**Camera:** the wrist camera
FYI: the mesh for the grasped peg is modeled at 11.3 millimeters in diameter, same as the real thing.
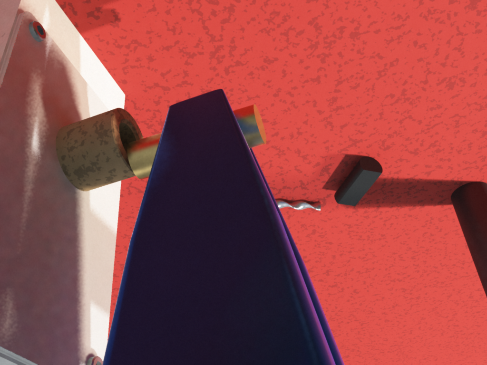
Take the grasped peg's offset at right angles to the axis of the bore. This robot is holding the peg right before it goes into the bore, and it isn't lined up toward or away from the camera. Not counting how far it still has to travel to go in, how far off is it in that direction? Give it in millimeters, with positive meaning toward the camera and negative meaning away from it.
+2 mm
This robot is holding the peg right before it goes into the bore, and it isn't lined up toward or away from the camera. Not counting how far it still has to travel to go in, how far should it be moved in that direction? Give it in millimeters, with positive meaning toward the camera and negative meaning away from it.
-2 mm
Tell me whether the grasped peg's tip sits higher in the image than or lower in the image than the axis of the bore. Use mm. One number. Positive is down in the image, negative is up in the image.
6
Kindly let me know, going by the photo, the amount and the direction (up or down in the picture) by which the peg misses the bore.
Down, 6 mm
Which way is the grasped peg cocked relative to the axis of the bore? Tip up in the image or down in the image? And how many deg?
1 degree up
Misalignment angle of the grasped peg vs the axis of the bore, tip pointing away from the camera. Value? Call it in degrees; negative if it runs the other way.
-1
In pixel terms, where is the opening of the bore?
(131,140)
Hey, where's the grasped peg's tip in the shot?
(136,160)
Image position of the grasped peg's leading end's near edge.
(129,163)
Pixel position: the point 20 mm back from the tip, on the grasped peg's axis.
(200,141)
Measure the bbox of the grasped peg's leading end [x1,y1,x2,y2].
[127, 142, 145, 179]
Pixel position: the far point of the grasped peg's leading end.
(143,158)
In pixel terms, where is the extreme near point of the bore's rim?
(123,142)
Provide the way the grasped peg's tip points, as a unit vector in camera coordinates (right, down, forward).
[-0.94, 0.26, 0.20]
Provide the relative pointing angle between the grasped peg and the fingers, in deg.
88
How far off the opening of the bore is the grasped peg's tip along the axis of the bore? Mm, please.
0 mm
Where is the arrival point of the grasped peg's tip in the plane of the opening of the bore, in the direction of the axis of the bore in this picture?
(135,161)
